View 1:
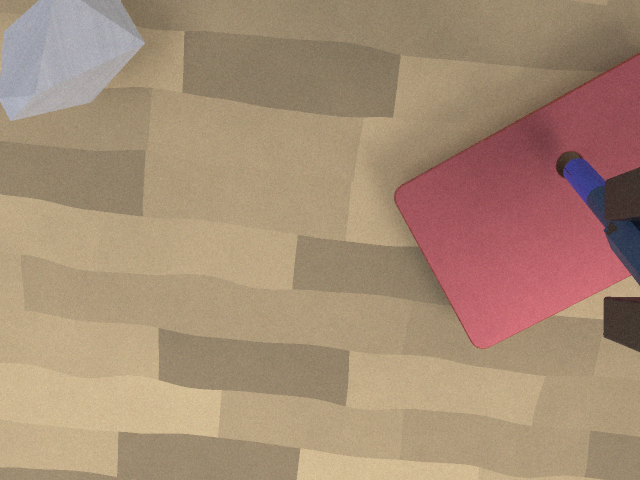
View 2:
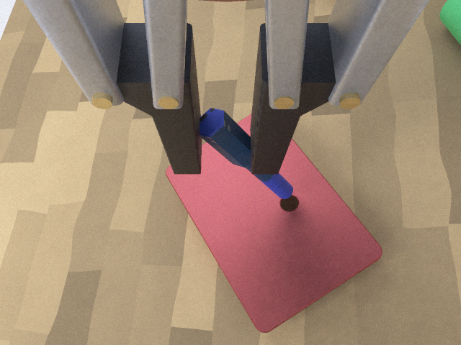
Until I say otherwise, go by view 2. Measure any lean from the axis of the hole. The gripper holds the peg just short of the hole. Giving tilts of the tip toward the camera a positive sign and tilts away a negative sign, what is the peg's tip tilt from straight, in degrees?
+4°
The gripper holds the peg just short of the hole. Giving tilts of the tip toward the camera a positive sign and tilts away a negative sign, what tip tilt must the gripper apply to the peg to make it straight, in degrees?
-4°
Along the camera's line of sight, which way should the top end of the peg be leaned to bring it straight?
Toward the camera
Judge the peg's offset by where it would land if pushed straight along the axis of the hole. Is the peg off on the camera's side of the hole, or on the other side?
the other side
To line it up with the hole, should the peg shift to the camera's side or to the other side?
the camera's side
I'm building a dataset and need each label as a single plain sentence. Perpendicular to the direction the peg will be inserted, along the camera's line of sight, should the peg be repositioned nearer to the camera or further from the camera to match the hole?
It should be repositioned nearer to the camera.
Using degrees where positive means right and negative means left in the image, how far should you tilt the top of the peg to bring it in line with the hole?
16°
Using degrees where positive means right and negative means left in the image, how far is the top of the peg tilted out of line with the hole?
-16°
